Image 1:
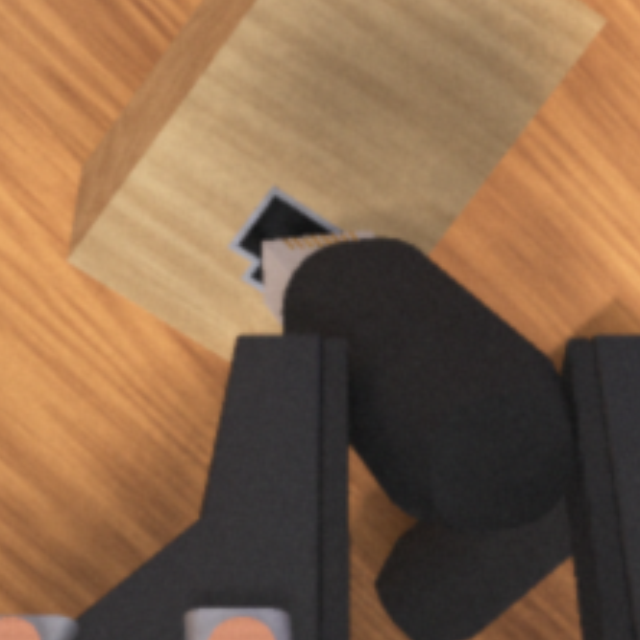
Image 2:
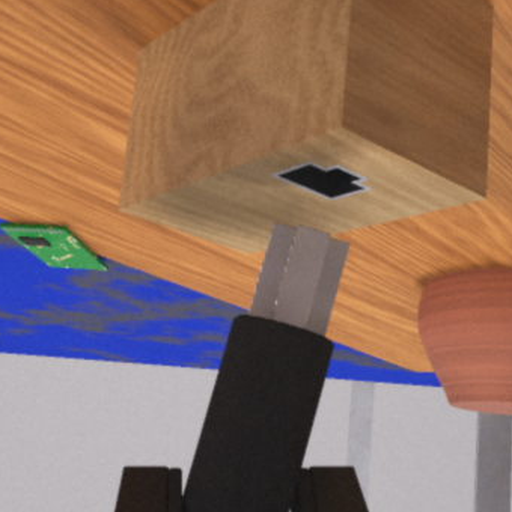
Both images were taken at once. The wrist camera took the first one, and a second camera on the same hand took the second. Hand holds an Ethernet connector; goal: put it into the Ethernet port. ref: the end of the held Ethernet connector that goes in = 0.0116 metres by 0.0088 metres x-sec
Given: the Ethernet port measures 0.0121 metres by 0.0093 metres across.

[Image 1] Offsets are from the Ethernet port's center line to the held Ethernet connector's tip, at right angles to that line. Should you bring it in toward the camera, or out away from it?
Out away from it
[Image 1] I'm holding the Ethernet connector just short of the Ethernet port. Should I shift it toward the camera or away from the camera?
I should shift it away from the camera.
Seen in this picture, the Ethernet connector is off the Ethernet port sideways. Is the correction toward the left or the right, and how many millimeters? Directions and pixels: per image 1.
Toward the left, 1 mm
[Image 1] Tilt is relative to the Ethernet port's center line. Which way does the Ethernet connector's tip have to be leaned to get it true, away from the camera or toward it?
Toward
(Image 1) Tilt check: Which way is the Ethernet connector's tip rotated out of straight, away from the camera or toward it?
The tip is rotated 2° away from the camera.
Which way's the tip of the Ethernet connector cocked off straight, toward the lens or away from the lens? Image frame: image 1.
Away
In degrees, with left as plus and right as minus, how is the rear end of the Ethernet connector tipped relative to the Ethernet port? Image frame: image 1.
-11°
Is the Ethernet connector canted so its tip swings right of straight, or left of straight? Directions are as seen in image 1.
Left
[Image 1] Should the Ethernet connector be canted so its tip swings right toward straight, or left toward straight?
Right
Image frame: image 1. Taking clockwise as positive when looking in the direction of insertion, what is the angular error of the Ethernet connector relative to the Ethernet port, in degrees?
-37°
